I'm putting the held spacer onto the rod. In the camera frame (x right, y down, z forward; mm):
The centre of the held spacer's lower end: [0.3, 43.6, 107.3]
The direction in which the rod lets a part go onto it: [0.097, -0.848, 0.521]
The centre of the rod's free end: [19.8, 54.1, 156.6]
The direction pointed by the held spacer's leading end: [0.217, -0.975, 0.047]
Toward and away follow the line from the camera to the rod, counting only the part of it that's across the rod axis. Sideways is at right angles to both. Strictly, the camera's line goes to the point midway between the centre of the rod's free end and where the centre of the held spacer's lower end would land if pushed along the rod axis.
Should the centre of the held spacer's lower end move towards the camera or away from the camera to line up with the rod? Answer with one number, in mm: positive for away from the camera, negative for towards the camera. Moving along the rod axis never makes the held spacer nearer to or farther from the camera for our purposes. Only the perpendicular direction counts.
48.3
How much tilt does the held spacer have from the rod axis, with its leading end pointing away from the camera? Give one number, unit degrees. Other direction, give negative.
-28
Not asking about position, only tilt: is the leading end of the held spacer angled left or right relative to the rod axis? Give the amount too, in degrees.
right, 9°
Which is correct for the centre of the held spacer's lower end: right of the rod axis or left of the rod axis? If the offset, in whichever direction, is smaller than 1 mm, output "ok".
left
